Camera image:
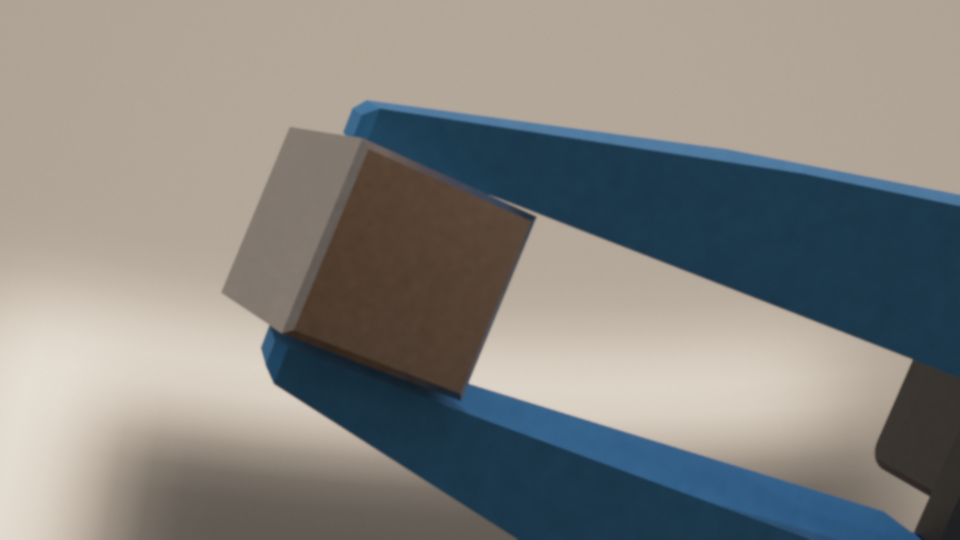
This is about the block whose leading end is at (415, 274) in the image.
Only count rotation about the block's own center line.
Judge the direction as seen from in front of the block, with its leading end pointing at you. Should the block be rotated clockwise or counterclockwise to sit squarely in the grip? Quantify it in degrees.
Counterclockwise, 4°
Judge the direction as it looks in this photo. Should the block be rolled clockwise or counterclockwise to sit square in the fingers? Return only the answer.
Counterclockwise
